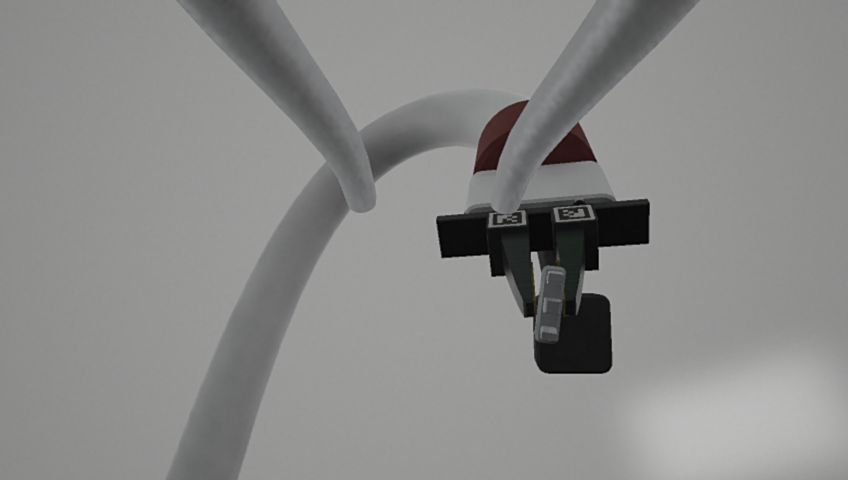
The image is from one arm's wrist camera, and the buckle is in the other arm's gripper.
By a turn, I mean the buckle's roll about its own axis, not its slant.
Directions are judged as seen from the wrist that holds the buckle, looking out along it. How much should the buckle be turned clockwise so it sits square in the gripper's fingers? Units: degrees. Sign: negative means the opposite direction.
11
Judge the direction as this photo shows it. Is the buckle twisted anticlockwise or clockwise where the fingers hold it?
Clockwise
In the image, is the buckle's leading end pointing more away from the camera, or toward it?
Toward
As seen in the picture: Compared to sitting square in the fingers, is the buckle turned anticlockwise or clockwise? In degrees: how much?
Clockwise, 11°
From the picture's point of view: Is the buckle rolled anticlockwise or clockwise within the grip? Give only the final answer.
Clockwise
